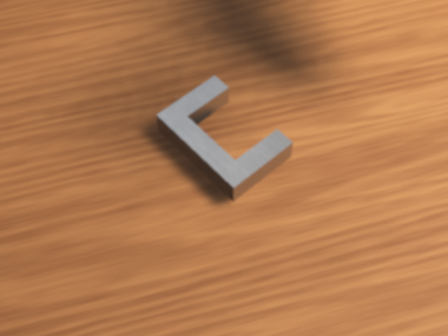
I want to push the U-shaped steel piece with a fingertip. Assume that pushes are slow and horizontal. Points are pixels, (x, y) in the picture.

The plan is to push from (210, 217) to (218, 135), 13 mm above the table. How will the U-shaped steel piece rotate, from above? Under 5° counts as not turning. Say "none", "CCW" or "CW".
CCW
